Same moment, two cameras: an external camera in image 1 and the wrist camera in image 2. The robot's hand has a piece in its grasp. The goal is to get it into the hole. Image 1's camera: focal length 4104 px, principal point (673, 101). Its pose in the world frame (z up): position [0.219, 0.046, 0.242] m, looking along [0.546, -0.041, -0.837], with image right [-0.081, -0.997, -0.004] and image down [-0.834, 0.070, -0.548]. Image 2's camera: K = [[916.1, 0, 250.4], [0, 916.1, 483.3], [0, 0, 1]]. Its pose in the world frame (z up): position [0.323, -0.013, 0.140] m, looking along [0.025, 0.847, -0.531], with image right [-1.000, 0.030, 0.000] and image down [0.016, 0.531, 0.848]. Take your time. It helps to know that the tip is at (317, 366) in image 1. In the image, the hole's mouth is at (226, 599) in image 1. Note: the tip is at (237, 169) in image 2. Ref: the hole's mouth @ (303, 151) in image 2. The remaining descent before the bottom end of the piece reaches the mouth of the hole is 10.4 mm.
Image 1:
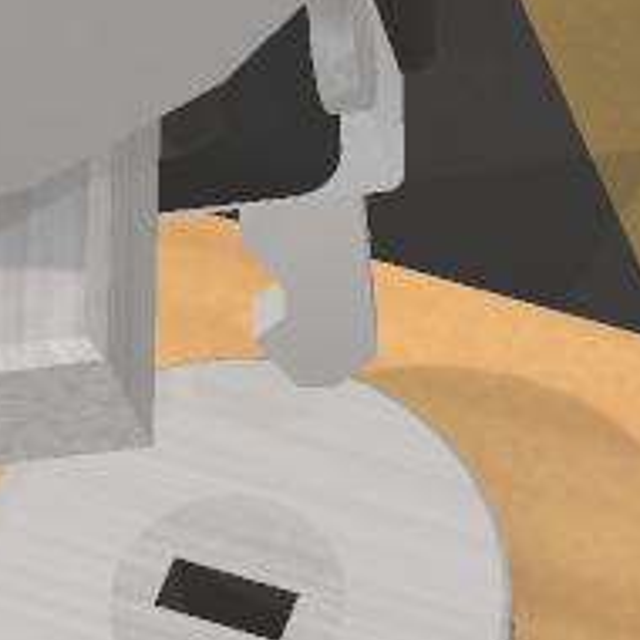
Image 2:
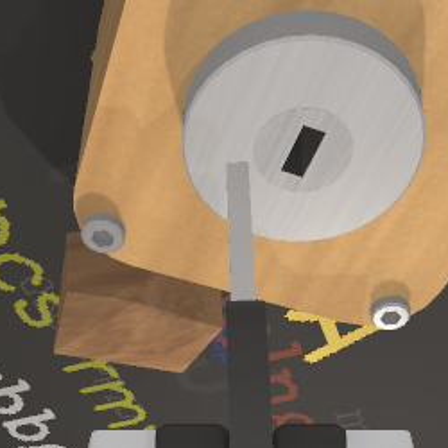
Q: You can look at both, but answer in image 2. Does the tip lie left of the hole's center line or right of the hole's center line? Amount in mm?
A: 7.9 mm left

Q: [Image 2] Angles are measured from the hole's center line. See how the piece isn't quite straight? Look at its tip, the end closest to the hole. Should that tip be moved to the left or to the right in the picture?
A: Right

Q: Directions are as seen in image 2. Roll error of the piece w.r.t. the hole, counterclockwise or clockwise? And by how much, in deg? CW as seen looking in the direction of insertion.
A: 21 deg counterclockwise

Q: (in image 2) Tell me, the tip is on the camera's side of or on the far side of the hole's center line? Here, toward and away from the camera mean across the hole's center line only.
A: camera's side

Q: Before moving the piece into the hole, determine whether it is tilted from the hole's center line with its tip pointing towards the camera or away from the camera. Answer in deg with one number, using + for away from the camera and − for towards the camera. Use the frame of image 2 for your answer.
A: 1

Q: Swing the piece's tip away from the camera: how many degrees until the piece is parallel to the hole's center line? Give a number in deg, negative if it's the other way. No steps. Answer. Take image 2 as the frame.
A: -1
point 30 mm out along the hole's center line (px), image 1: (166, 317)
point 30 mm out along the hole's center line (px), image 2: (311, 334)
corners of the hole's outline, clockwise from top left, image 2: (303, 124), (326, 132), (302, 177), (280, 170)
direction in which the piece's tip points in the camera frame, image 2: [-0.04, -0.84, 0.54]
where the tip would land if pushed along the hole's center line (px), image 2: (237, 112)
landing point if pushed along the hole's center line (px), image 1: (332, 460)
